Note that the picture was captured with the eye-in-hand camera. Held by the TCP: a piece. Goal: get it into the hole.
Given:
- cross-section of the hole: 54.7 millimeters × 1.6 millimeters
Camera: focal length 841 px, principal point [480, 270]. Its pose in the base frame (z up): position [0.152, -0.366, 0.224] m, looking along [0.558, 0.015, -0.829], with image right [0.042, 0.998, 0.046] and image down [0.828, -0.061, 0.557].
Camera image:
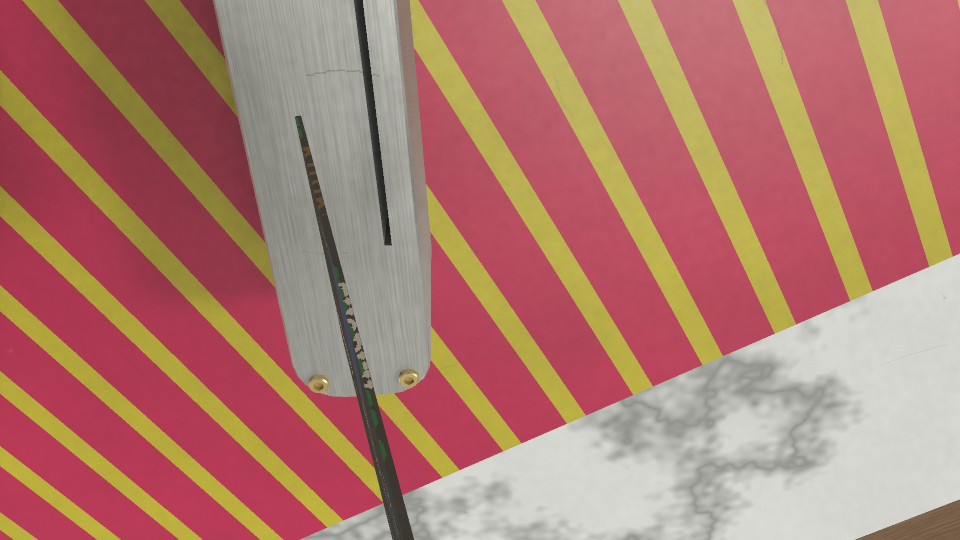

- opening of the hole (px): [373, 124]
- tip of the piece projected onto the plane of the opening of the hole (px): [341, 161]
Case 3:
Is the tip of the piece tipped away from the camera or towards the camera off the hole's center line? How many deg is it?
towards, 11°
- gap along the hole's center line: 30 mm
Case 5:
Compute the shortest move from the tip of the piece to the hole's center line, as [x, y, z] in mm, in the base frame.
[-7.4, 7.1, 0.0]
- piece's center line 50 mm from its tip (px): [394, 517]
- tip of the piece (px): [324, 244]
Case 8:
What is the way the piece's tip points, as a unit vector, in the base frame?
[-0.26, -0.24, -0.93]
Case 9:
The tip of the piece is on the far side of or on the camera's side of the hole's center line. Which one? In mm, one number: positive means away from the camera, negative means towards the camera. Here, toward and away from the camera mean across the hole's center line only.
9
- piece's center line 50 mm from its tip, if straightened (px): [278, 472]
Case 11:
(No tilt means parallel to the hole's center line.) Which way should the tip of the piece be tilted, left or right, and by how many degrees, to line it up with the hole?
Right, 18 degrees
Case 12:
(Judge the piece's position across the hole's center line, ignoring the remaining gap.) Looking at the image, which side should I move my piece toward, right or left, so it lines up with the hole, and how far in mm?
Right, 5 mm
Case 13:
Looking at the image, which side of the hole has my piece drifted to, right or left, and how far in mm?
Left, 5 mm
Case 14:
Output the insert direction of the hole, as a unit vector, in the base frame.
[0.00, 0.00, -1.00]
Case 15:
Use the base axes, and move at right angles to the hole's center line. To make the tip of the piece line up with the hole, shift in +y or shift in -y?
+y
